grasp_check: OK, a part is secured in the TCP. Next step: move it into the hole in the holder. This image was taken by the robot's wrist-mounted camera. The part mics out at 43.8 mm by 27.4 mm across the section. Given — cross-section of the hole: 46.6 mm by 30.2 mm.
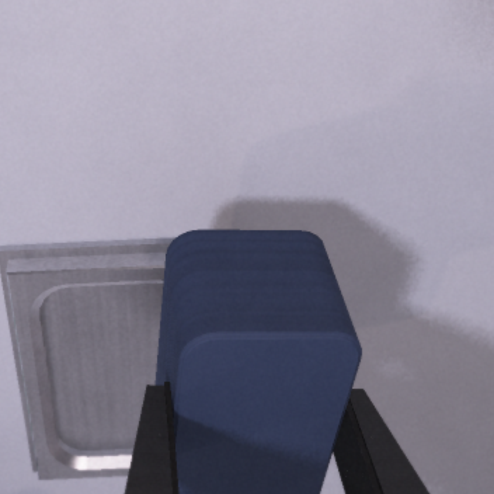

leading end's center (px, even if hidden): [233, 325]
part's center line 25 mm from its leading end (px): [254, 427]
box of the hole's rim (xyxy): [35, 287, 191, 464]
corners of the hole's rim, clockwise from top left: [35, 294], [190, 287], [191, 458], [58, 464]
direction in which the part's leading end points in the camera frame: [-0.06, -0.67, 0.74]
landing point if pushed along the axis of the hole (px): [226, 289]
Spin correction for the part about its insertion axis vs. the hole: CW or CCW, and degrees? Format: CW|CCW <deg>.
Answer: CCW 5
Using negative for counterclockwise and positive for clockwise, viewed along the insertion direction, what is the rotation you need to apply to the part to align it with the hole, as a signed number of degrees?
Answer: -5°
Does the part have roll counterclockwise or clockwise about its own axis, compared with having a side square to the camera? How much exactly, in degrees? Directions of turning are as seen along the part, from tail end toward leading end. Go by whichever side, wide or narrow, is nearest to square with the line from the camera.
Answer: clockwise, 16°
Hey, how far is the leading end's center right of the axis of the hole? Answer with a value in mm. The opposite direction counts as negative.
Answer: +23.4
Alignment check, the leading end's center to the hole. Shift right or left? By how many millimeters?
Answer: left, 23.4 mm
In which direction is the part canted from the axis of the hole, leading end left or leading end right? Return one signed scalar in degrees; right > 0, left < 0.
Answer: -1
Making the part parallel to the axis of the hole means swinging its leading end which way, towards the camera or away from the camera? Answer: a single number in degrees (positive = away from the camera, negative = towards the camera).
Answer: +6
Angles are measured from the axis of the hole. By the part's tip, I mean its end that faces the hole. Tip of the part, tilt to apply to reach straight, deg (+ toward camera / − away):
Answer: -6°
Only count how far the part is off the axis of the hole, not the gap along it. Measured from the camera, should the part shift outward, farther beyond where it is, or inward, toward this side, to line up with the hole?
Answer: Outward
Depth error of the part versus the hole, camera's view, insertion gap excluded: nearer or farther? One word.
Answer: nearer
